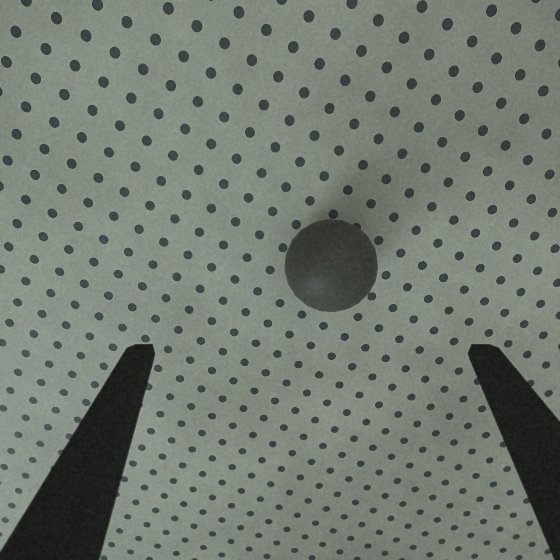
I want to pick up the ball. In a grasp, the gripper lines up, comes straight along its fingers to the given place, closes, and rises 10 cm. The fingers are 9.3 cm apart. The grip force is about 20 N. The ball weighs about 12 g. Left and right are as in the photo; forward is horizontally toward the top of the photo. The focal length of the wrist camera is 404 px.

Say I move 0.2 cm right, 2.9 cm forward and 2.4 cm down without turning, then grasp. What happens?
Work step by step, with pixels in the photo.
Open fingertips: (173, 233) and (455, 234)
Their height above the table: 2.7 cm
Way in: clear.
The fingers overlap it by 0.4 cm from their tips.
They meet a corner or a slope.
That's too steep for friction to hold.
Answer: It slips out as the fingers close.

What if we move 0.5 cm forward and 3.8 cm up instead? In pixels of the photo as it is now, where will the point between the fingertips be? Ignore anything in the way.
(327, 412)

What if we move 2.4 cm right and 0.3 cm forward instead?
(393, 338)
